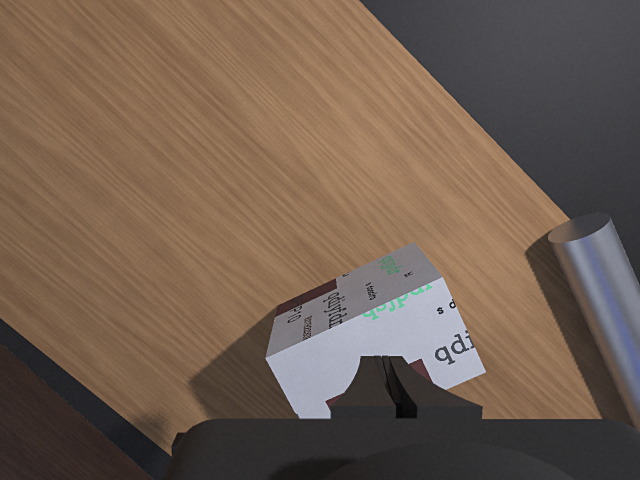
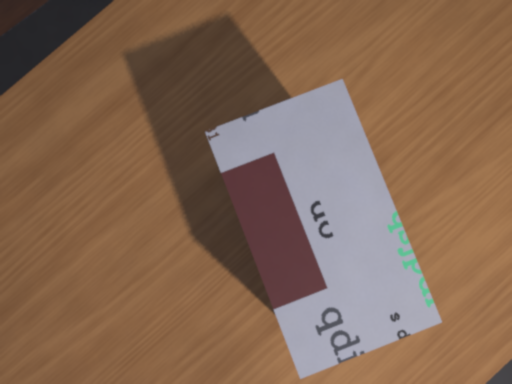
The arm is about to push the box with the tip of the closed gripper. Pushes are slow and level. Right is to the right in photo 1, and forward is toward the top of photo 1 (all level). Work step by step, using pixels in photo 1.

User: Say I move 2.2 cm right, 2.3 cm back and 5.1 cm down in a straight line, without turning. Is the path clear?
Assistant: Path of the gripper's tip: [380, 375] to [418, 370]
Height above the table: 15.0 cm to 10.0 cm
Nothing is in the way.
Answer: Yes
